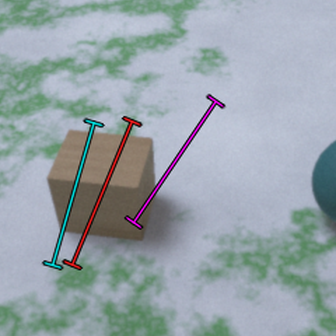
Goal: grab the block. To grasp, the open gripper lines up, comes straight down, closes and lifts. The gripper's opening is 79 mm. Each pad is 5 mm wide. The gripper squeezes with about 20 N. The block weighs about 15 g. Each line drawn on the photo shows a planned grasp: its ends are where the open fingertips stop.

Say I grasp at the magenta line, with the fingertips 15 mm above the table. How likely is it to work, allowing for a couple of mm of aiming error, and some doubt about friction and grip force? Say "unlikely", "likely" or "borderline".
unlikely
